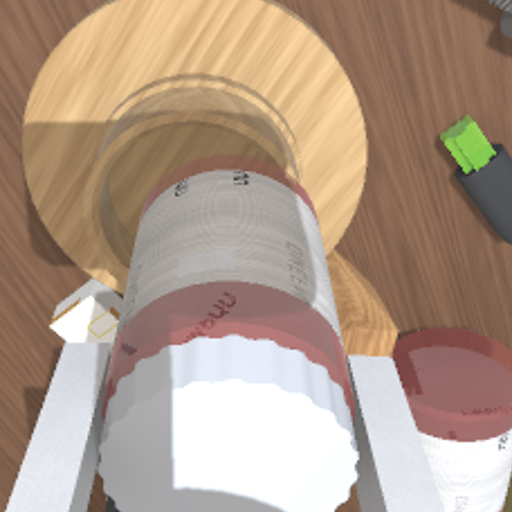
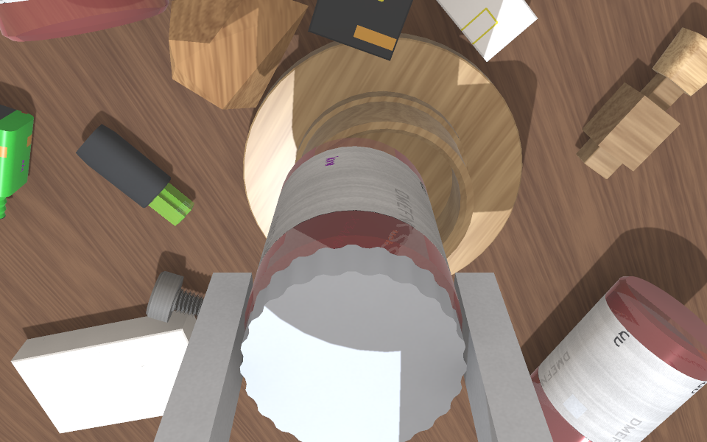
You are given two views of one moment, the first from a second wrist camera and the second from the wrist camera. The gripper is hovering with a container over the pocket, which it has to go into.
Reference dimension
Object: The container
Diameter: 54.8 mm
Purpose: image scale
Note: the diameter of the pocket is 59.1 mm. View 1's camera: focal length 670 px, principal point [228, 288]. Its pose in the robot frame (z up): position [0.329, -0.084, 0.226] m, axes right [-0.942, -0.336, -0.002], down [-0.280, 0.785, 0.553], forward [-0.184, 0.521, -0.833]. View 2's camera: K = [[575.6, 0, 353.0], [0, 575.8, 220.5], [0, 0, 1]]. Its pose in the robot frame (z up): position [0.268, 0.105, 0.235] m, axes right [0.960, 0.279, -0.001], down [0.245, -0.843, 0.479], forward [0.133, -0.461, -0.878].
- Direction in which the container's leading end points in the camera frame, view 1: [0.00, -0.59, 0.80]
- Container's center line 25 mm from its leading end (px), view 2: [353, 237]
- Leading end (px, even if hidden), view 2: [353, 206]
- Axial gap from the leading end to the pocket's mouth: 3.3 mm
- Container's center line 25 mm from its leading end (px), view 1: [228, 281]
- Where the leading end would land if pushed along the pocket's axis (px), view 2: [353, 202]
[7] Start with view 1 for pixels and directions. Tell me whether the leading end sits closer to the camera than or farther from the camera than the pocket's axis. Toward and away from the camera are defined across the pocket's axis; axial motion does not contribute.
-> Farther
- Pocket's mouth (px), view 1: [193, 220]
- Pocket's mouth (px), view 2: [383, 208]
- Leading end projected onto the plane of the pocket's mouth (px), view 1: [229, 228]
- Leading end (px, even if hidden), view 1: [229, 233]
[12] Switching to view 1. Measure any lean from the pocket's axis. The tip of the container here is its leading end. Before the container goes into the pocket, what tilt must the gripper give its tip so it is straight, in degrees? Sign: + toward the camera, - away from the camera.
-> -2.9°
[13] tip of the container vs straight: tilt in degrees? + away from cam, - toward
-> -2.9°
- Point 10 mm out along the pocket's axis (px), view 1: [192, 235]
